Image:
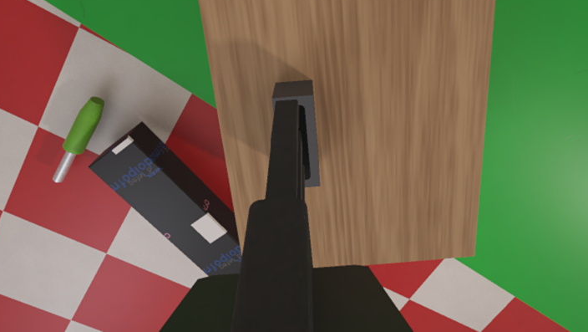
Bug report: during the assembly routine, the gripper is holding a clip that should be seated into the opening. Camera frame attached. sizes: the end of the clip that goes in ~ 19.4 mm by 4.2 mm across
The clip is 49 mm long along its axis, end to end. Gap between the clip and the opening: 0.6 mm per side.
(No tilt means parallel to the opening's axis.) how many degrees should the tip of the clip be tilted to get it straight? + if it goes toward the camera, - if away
-10°
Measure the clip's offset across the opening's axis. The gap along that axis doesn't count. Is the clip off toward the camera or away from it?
toward
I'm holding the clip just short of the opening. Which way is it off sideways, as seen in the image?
Left.
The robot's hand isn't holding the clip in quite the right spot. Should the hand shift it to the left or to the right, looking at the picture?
It should shift it to the right.
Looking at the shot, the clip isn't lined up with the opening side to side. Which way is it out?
Left
